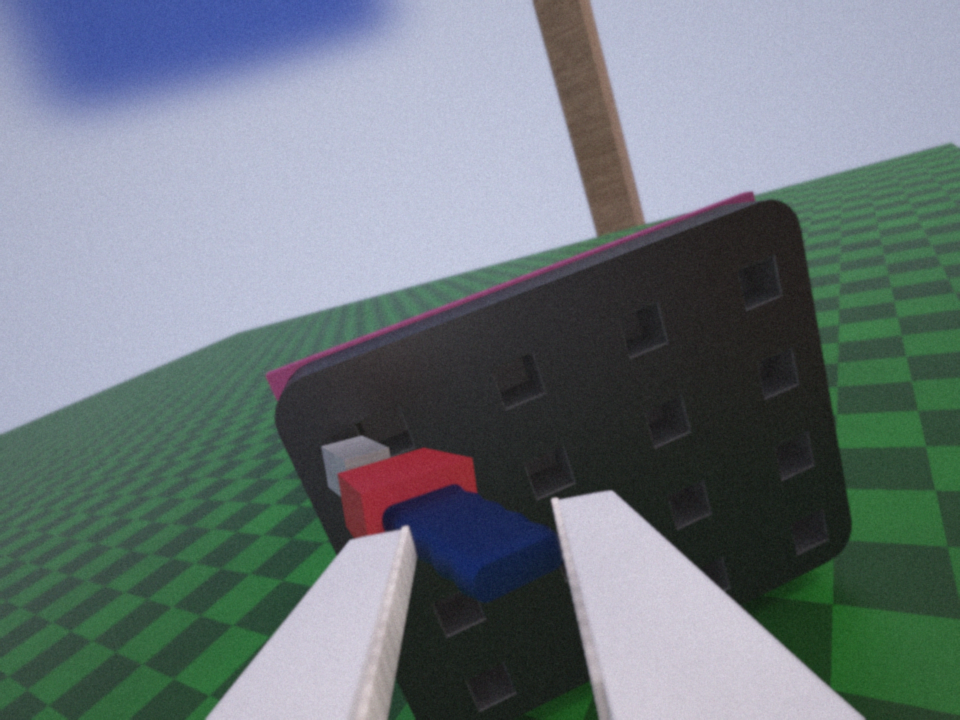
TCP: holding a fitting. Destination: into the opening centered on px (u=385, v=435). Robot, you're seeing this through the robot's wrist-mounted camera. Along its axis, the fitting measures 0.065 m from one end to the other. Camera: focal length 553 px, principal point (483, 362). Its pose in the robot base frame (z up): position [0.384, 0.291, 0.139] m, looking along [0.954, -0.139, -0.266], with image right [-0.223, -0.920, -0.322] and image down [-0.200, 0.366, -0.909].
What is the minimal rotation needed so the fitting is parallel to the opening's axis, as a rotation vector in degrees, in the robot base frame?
[0, -1, -21]

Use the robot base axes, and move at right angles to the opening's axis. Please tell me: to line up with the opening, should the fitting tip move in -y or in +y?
-y
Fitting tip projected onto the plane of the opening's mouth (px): (345, 452)
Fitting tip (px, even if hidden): (344, 460)
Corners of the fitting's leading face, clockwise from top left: (321, 446), (360, 436), (366, 473), (328, 485)

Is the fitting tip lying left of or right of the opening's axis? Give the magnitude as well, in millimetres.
Left, 9 mm

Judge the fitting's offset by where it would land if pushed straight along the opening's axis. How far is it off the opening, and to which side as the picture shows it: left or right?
9 mm to the left

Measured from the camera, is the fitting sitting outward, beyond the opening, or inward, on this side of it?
Outward

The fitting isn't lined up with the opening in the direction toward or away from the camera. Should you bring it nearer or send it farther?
Nearer

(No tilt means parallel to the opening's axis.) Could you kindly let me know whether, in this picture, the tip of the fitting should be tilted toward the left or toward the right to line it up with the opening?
The tip should be tilted toward the right.

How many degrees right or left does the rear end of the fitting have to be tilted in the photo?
20° left.
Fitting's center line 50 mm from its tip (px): (457, 528)
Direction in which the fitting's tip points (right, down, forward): [-0.53, -0.04, 0.84]

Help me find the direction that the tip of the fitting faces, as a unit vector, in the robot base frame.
[0.93, 0.36, -0.01]

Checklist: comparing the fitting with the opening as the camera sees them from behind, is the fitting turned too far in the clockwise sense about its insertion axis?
Yes

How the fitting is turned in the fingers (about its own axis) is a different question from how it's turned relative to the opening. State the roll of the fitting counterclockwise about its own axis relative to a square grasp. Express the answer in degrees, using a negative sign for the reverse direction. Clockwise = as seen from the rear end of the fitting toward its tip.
-5

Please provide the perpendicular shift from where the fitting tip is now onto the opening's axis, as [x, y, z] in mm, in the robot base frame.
[0.0, -9.6, 0.0]

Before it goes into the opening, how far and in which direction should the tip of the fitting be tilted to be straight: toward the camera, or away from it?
8° toward the camera
